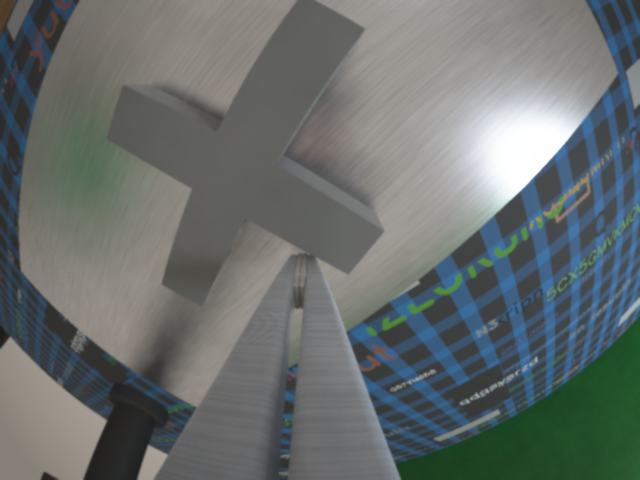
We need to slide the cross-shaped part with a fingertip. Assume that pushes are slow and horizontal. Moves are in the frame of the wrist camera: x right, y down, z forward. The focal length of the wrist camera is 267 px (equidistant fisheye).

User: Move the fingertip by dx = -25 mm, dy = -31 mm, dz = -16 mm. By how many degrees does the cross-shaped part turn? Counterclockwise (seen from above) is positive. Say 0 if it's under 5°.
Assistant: 0

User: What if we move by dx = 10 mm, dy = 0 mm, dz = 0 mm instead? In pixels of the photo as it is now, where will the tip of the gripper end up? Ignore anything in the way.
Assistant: [322, 264]

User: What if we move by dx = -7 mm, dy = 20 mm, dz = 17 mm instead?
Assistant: [292, 295]

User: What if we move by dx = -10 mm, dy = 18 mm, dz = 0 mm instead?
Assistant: [283, 300]

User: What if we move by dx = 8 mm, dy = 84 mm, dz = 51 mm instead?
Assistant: [319, 369]

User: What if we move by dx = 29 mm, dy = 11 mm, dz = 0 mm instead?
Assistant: [360, 286]

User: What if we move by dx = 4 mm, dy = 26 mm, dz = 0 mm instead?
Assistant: [312, 314]
